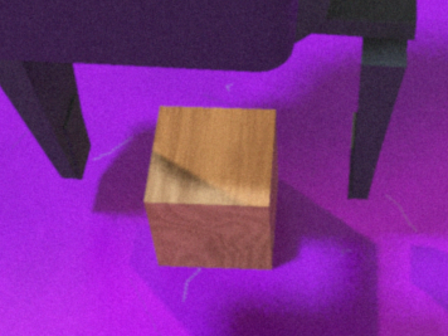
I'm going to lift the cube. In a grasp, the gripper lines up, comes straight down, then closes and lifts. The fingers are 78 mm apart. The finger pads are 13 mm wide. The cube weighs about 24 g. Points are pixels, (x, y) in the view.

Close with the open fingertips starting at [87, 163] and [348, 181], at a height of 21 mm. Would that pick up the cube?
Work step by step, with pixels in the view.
Way in: clear.
The fingers overlap it by 14 mm from their tips.
Width at the pads: 34 mm
Once gripped, the pads press on it head-on.
Weight: about 24 g
Center of mass: [216, 188], 3 mm horizontally from the middle of where it's gripped
The pads can hold that.
Answer: Yes
